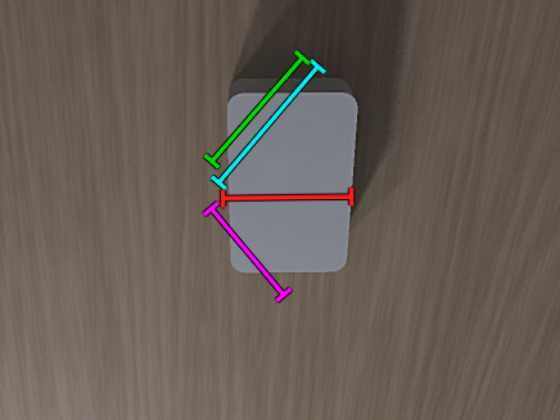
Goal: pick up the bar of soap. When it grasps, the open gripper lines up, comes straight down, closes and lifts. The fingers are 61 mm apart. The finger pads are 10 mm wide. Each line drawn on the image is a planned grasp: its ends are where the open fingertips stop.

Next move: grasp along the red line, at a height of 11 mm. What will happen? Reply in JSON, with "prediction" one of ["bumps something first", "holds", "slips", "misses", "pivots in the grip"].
{"prediction": "holds"}
